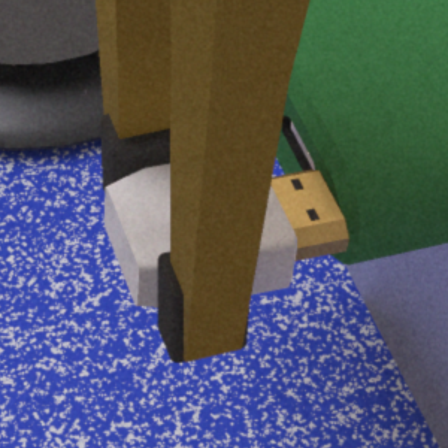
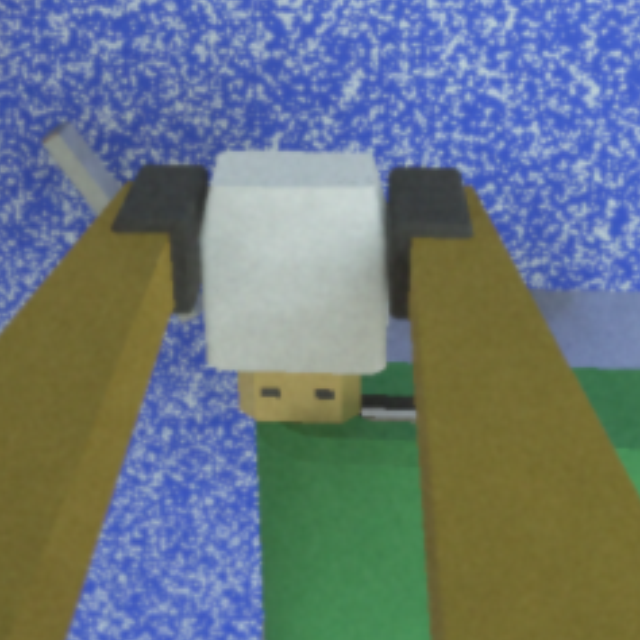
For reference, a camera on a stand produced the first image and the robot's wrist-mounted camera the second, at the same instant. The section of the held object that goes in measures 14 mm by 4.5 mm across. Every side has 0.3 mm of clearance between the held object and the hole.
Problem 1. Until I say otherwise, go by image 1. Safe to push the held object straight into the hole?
Not yet. Move the held object 9 mm toward the top of the picture and 10 mm further from the camera. Then guide it straight in.

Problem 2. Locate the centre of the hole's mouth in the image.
[299, 150]

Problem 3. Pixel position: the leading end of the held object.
[331, 204]

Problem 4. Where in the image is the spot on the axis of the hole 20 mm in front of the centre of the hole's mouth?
[171, 177]

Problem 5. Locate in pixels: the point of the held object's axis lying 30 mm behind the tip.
[129, 244]

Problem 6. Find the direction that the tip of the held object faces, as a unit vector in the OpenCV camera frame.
[0.97, -0.17, 0.19]

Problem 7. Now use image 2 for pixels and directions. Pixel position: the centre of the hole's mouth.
[410, 408]

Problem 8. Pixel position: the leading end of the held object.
[299, 410]

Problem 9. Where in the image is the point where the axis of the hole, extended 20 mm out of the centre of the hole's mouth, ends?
[415, 257]

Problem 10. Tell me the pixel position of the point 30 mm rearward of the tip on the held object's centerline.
[294, 180]

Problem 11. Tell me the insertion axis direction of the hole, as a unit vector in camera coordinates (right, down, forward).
[0.03, 0.91, 0.41]

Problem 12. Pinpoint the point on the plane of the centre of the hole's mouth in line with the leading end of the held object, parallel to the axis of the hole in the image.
[299, 412]

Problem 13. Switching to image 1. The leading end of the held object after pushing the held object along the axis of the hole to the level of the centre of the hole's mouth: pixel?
[332, 204]

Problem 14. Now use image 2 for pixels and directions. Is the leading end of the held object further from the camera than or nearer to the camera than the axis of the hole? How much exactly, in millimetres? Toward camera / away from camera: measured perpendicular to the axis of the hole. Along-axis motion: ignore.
nearer, 1 mm
